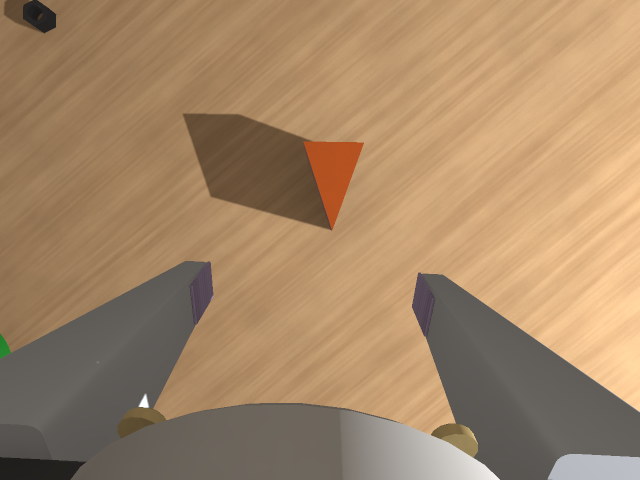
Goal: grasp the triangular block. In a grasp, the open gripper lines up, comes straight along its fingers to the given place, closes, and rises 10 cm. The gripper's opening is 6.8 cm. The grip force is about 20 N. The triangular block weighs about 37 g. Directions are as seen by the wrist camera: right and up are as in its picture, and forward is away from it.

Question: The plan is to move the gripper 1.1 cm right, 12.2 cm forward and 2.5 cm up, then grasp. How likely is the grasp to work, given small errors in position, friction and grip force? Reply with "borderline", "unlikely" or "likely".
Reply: likely

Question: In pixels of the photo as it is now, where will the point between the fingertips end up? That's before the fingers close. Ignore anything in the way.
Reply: [332, 225]

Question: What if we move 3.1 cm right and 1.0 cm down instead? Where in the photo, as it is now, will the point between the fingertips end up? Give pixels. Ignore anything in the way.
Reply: [407, 313]

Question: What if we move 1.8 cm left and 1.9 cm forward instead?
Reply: [269, 278]

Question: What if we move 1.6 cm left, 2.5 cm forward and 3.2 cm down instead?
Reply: [276, 354]

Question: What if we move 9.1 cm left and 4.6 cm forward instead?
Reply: [124, 271]
